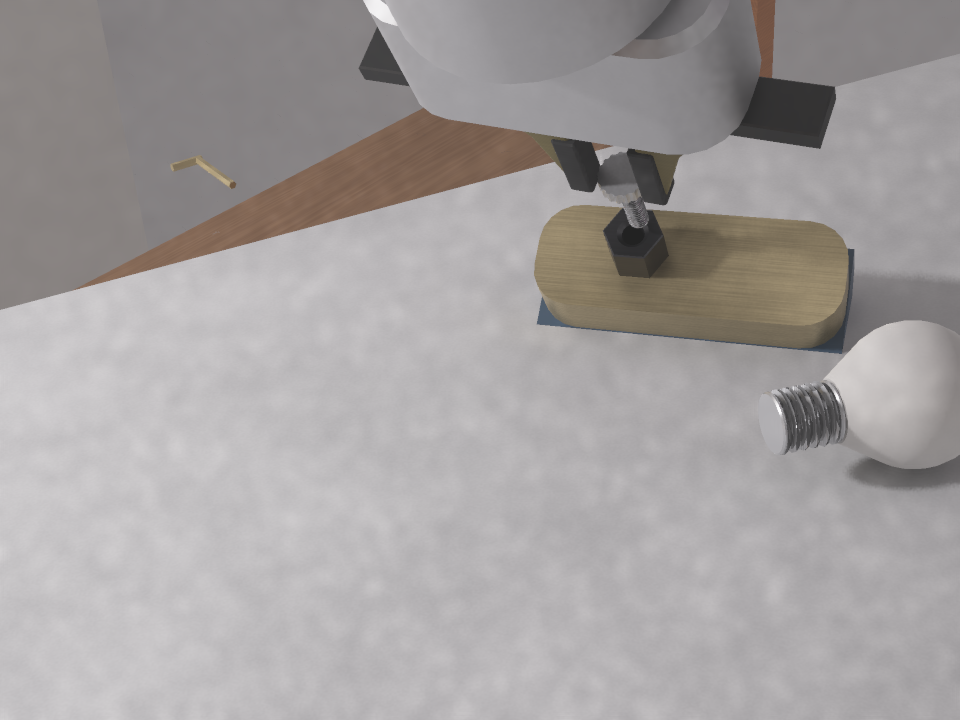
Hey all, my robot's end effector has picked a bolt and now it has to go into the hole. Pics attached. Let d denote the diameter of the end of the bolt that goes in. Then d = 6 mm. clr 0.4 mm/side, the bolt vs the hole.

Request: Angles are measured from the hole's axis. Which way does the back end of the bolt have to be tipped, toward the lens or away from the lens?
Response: Toward the lens

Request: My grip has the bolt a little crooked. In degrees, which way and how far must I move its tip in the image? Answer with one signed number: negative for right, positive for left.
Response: 2.1°

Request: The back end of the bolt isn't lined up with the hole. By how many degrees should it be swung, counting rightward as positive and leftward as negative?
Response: +2.1°

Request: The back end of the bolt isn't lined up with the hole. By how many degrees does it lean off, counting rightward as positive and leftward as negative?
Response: -2.1°

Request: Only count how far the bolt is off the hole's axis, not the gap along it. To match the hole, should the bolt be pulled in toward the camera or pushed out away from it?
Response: Pulled in

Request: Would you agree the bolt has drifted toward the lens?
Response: No

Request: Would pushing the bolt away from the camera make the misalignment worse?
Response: Yes

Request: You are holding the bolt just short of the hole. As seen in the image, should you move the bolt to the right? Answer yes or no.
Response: No

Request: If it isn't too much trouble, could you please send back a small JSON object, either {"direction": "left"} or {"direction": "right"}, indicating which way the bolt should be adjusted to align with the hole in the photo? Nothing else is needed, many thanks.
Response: {"direction": "left"}
